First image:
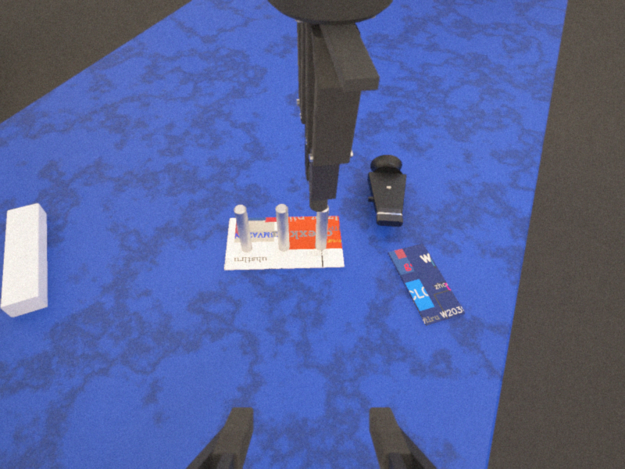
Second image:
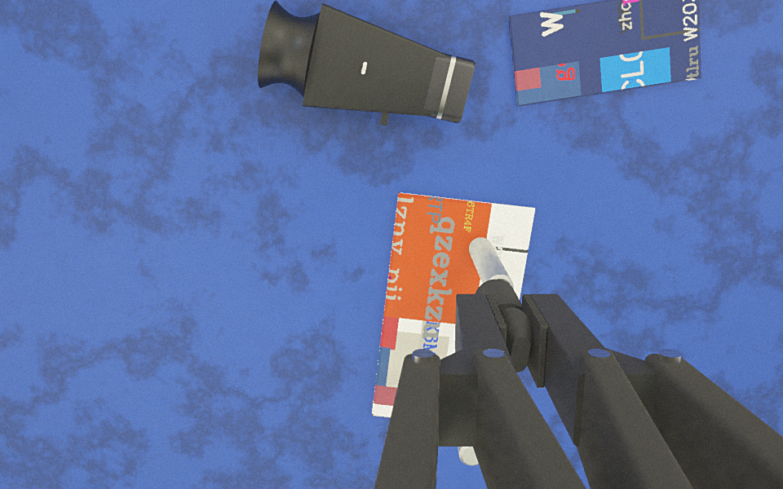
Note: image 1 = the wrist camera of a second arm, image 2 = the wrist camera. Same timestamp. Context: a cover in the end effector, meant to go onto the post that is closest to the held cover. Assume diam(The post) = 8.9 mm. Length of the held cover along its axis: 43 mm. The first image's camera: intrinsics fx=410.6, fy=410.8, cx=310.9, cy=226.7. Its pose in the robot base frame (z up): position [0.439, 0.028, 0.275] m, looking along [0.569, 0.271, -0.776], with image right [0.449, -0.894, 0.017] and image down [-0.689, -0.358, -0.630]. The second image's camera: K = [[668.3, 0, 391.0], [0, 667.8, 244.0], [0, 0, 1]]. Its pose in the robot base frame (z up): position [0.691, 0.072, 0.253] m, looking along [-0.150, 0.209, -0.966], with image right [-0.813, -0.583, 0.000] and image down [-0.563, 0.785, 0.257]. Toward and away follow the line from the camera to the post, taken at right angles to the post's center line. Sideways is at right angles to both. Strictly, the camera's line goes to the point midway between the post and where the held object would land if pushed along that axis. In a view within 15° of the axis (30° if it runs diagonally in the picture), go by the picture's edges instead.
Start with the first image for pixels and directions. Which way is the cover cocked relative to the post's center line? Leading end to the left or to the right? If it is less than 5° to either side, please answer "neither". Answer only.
neither

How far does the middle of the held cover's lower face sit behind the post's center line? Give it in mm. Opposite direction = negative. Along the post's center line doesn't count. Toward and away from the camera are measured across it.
0.9

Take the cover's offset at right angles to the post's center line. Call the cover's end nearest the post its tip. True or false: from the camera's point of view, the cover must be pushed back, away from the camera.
False

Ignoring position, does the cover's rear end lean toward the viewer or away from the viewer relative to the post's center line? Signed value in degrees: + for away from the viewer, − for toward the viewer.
0

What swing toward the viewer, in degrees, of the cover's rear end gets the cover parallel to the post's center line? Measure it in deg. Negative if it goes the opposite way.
0
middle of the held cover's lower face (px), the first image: (318, 205)
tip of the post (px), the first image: (323, 206)
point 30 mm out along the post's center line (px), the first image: (324, 176)
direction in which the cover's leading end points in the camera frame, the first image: [-0.02, 0.63, 0.78]
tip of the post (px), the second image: (500, 288)
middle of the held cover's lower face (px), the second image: (494, 298)
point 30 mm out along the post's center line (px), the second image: (517, 324)
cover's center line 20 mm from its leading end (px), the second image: (505, 321)
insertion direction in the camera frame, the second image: [0.00, -0.26, 0.97]
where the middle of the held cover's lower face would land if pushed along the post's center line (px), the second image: (494, 298)
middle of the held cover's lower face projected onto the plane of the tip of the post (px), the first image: (318, 205)
